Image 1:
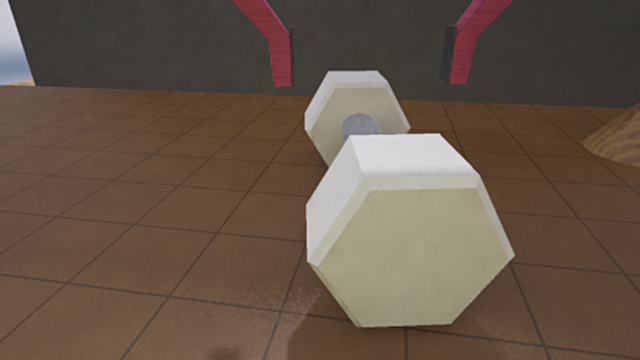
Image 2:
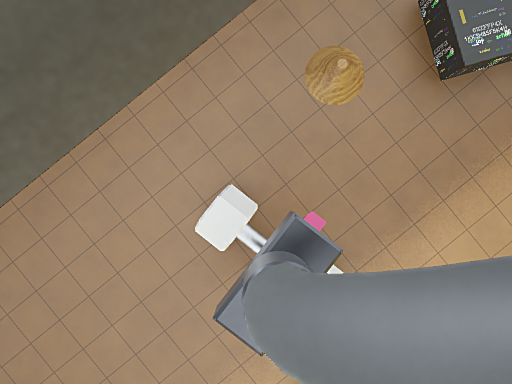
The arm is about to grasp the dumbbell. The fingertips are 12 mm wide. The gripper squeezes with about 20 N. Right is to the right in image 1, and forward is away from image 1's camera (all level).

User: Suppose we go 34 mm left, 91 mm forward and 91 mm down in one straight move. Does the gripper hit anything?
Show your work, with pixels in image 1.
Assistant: Path of the gripper's tip: (369, 82) to (310, 170)
Height above the table: 74 mm to -17 mm
After 62 mm, a finger hits the dumbbell at (396, 109).
Answer: Yes
